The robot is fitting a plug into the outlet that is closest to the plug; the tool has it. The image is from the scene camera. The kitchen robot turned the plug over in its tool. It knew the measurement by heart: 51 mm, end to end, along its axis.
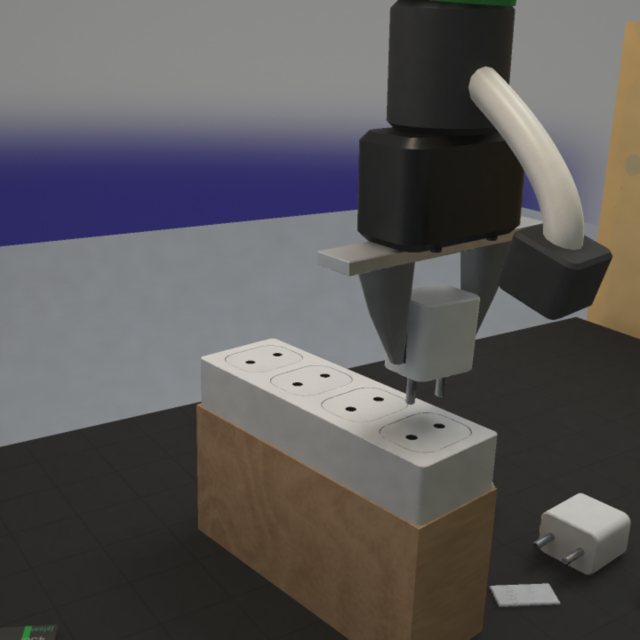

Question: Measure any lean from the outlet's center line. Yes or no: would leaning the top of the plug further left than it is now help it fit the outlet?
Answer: yes
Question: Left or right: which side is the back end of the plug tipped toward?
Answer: Right
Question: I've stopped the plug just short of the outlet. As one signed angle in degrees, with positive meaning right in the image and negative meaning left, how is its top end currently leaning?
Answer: 2°
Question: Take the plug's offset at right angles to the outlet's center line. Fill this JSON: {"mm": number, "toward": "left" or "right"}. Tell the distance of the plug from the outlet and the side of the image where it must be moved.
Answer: {"mm": 1, "toward": "right"}
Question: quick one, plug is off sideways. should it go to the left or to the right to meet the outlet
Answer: to the right
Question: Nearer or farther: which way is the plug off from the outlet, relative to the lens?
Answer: Farther
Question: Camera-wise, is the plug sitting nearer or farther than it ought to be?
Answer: farther
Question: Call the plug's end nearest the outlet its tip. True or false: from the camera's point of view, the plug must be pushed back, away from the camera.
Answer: False
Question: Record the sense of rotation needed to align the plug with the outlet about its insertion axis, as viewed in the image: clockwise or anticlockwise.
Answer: anticlockwise
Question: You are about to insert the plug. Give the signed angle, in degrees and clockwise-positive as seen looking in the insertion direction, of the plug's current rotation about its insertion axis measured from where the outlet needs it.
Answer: +5°
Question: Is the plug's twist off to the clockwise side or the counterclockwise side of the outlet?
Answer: clockwise
